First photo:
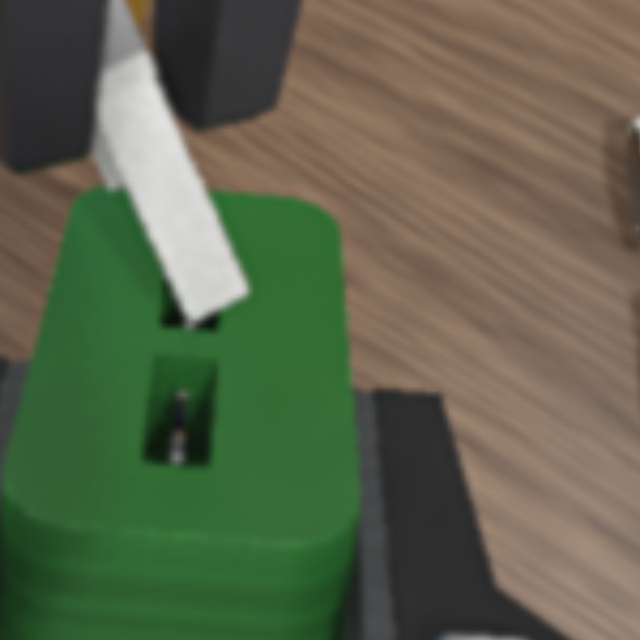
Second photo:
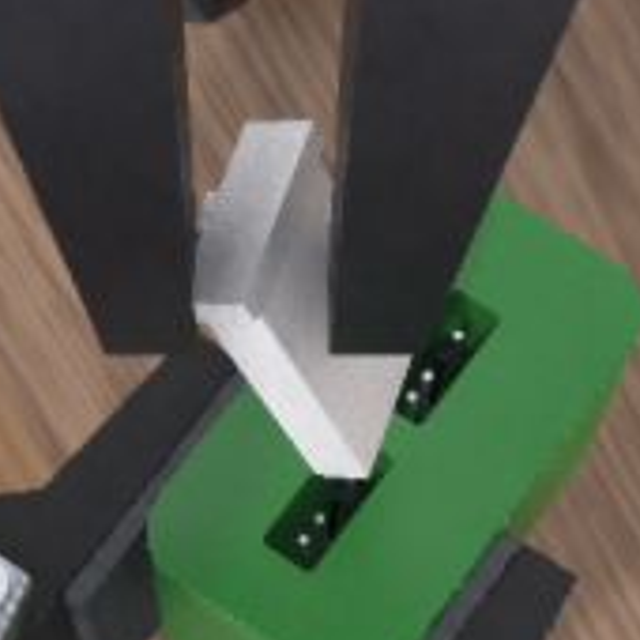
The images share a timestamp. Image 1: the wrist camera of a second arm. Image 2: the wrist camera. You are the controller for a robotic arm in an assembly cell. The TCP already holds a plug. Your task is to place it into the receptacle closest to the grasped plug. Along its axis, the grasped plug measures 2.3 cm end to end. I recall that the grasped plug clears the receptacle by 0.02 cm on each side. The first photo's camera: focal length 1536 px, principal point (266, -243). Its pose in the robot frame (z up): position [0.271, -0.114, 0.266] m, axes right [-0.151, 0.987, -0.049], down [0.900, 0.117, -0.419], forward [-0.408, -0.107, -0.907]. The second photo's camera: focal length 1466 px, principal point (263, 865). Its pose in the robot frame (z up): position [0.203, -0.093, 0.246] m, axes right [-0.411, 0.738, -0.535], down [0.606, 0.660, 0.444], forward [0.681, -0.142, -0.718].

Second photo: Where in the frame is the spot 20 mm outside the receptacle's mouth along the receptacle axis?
(340, 377)
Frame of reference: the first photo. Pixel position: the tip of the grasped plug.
(201, 261)
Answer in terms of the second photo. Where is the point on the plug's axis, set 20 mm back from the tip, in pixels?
(263, 242)
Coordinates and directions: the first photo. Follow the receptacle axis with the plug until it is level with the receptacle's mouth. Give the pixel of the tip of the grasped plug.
(190, 377)
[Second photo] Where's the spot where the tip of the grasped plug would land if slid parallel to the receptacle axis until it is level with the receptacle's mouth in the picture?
(359, 469)
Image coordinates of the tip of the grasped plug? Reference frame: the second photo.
(367, 408)
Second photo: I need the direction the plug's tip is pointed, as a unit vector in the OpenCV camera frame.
[0.42, 0.31, 0.85]
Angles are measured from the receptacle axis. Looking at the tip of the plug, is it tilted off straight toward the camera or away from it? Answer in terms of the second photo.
Toward
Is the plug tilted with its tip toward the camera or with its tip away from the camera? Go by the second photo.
It's tilted 4° with its tip toward the camera.
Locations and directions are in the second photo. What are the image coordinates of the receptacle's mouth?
(328, 499)
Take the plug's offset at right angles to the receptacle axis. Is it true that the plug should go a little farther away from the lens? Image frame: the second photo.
No
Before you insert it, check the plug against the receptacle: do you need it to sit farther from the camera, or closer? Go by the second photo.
Closer
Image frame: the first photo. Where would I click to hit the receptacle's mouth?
(181, 408)
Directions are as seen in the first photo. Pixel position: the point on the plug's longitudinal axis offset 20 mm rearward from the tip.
(109, 57)
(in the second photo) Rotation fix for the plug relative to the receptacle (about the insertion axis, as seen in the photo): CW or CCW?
CW
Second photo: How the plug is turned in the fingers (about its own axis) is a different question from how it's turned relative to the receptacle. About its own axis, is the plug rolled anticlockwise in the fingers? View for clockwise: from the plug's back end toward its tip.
No
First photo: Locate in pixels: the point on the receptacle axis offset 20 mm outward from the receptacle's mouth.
(201, 176)
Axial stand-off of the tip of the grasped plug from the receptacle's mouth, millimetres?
10.5 mm
